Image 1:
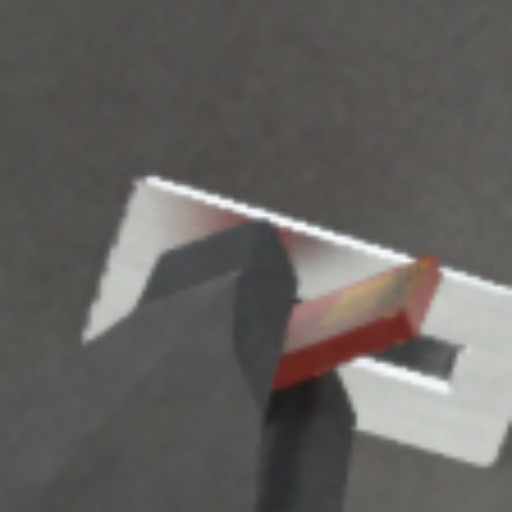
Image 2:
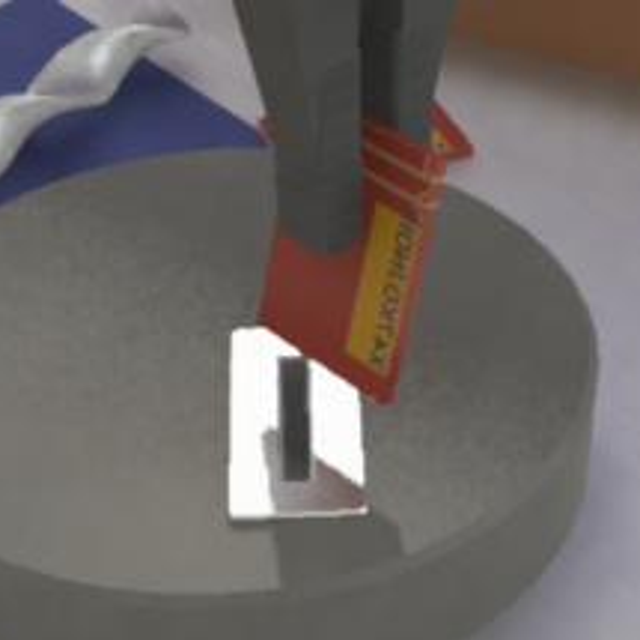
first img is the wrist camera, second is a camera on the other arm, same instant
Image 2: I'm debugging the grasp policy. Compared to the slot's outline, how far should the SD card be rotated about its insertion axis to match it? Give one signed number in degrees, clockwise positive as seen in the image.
41°
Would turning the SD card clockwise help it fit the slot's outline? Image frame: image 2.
Yes.
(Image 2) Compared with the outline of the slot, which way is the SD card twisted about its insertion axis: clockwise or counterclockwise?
It's twisted counterclockwise.
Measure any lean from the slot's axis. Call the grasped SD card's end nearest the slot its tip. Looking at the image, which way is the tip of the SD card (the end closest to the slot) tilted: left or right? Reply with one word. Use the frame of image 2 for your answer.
left
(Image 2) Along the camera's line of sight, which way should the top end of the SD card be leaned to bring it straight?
Toward the camera
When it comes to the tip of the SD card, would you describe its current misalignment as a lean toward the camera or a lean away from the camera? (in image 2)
Toward
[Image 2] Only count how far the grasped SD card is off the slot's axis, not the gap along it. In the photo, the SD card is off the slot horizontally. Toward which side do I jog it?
The left side
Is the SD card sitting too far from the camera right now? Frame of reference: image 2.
Yes
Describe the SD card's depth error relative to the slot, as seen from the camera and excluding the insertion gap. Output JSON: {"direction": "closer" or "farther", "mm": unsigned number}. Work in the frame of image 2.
{"direction": "farther", "mm": 2.1}
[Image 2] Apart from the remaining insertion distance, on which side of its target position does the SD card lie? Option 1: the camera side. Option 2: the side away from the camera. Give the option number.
2
